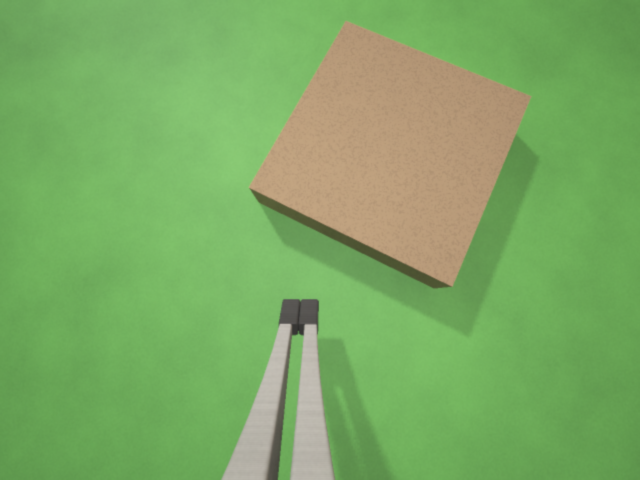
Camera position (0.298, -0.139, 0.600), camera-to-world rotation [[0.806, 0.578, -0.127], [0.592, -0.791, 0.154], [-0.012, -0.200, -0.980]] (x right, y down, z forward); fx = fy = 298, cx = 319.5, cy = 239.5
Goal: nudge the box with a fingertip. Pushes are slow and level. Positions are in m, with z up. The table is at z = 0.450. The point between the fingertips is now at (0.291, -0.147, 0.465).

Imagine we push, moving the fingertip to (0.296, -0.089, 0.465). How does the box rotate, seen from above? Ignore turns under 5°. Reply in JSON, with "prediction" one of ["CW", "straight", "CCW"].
{"prediction": "CCW"}

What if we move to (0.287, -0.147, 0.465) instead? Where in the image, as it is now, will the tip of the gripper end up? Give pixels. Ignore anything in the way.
(294, 299)
